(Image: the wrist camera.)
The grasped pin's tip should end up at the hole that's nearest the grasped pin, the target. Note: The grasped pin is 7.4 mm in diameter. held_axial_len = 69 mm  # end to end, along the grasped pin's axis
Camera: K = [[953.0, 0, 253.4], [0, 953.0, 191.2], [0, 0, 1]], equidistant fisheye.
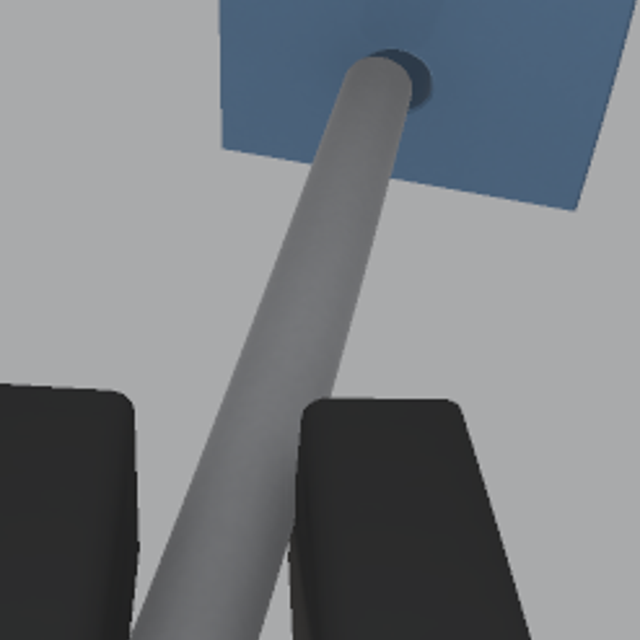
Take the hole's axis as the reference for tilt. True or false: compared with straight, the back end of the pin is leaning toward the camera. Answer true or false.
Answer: true

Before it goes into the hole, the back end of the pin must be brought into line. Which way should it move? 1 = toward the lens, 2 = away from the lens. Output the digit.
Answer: 2

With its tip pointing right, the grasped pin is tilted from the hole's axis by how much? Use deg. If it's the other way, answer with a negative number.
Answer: +1.2

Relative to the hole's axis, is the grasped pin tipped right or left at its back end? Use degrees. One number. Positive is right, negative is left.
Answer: -1.2

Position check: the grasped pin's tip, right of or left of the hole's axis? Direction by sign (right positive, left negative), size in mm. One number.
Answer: -1.6

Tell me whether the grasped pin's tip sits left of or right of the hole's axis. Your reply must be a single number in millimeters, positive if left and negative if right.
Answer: +1.6
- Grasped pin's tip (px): (378, 86)
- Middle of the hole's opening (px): (394, 82)
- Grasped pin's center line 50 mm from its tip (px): (252, 471)
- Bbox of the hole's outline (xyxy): [358, 51, 431, 112]
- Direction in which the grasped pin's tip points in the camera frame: [0.27, -0.60, 0.75]
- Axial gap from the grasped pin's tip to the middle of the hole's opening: 1.3 mm
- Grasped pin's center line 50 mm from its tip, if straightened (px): (261, 496)
